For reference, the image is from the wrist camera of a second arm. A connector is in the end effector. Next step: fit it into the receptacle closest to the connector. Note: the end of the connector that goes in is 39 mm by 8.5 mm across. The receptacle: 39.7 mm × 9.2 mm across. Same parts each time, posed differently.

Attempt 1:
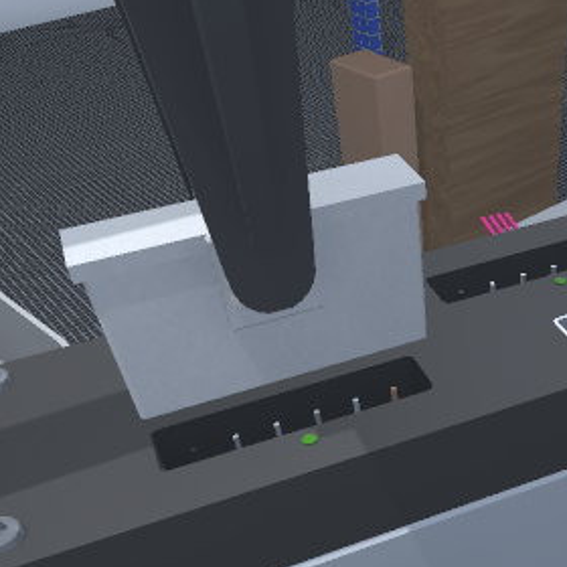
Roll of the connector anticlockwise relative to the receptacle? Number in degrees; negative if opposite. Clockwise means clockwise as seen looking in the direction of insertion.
0

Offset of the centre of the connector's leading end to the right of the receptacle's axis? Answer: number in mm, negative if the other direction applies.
0.0

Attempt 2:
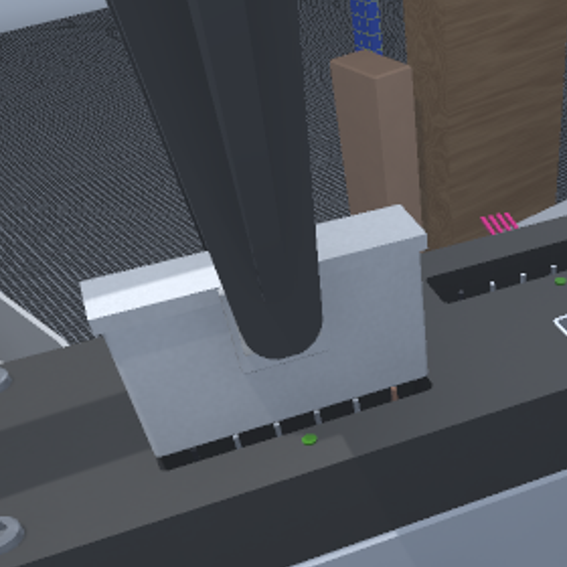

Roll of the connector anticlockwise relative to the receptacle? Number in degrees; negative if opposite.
0

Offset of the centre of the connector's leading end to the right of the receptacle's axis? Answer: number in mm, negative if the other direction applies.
-0.2

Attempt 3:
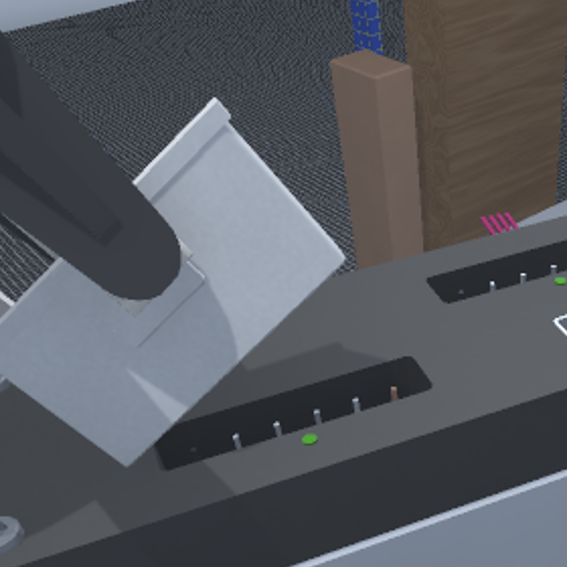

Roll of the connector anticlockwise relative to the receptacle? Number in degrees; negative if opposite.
-3

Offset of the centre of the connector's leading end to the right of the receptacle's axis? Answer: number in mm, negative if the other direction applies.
-6.2

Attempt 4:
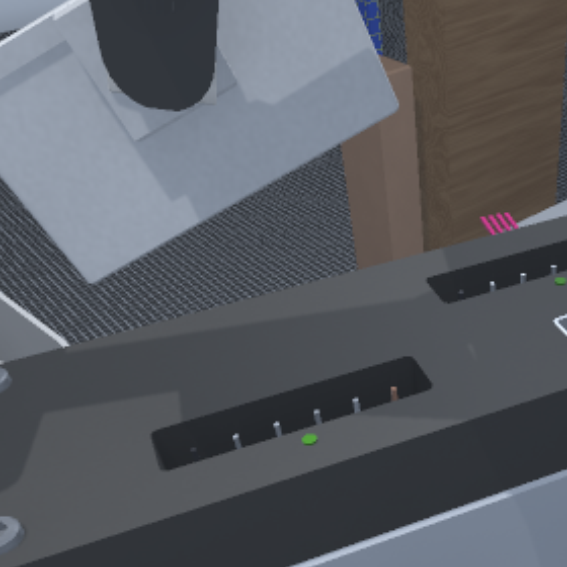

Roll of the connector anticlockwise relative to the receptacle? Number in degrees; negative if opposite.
-8

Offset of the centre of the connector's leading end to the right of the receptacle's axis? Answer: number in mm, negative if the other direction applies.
-0.2

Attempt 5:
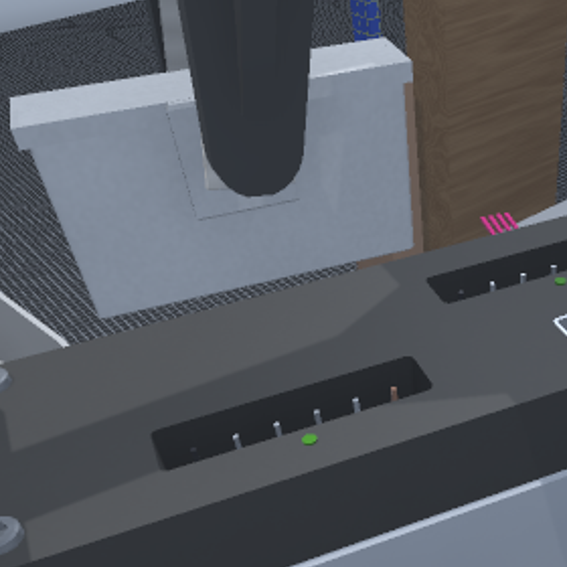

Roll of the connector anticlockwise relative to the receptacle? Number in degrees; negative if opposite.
-2

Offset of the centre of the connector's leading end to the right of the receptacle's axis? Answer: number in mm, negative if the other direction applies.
-0.4

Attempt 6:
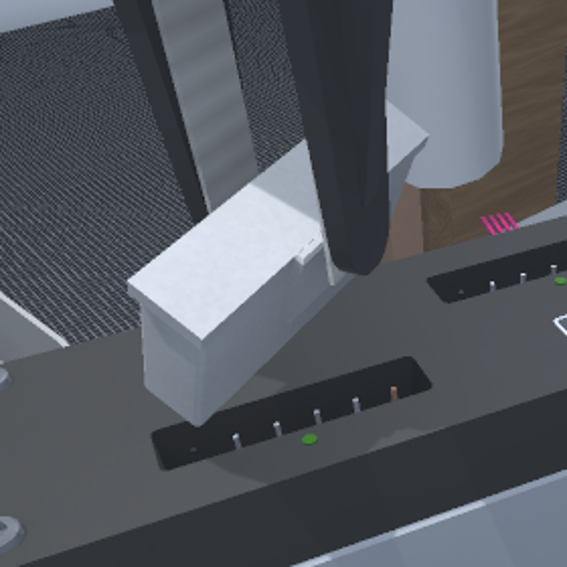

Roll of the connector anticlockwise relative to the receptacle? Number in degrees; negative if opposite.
35

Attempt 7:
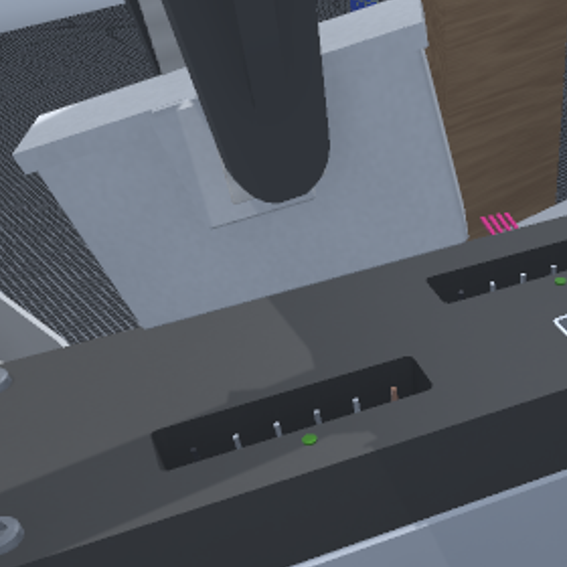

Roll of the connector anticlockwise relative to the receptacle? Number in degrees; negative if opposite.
-21

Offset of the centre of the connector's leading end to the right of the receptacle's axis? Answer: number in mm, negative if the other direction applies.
4.7

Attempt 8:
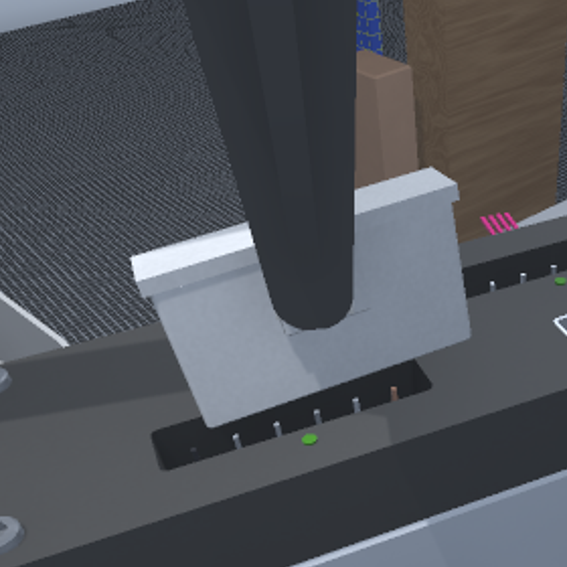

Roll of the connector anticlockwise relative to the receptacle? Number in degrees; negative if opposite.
-1

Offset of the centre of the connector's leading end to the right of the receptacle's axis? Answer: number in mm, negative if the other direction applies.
7.0
